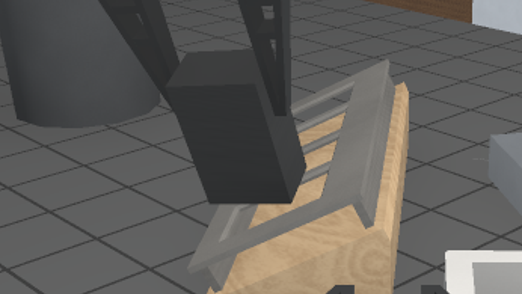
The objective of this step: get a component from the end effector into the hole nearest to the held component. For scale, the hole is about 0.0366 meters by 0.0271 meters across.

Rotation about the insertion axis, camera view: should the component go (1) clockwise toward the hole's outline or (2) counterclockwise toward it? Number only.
2

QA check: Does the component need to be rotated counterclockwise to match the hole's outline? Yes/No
Yes

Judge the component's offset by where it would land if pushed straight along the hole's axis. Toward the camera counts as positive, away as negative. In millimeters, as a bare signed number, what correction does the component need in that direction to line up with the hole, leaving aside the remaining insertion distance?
-3

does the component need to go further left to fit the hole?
no

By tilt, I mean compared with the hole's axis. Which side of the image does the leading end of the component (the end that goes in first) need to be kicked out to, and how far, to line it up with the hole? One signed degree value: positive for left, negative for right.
-10°

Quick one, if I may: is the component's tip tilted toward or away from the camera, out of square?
Away

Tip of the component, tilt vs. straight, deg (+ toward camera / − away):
-21°

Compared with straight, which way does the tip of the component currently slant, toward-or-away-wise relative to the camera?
Away from the camera
